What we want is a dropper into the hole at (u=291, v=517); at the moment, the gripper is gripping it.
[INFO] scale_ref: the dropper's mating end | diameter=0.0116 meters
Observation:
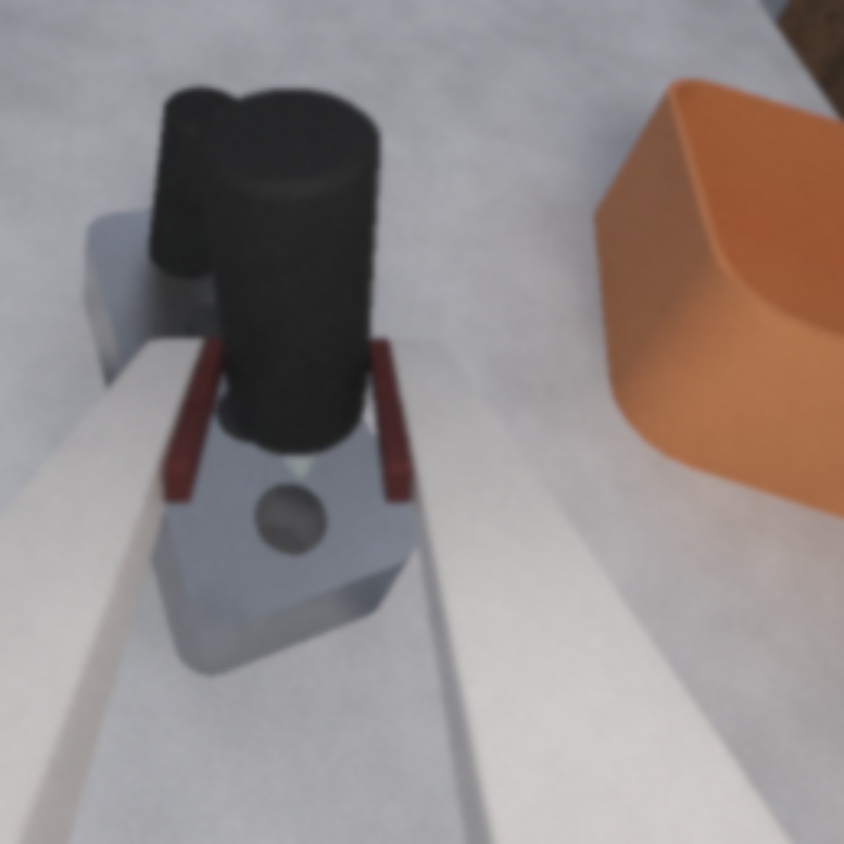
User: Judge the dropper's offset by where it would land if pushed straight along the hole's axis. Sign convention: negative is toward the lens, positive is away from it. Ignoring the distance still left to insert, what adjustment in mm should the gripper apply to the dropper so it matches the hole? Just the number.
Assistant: 11

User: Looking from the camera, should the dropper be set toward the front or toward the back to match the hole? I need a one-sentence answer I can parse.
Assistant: It should be set toward the back.

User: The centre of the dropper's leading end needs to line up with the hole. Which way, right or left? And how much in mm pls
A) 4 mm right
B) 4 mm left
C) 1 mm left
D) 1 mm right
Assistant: D

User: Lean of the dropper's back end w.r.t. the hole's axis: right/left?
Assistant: left

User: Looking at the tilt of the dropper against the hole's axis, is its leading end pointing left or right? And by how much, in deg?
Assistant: 12° right

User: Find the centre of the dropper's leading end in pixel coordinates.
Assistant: (300,469)

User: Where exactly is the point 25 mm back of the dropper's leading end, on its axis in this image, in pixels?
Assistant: (296,350)

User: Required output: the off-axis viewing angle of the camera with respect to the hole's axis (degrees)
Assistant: 29

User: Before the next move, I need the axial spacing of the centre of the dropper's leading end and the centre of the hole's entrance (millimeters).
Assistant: 32

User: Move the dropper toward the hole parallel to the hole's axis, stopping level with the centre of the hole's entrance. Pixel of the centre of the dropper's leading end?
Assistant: (260,573)
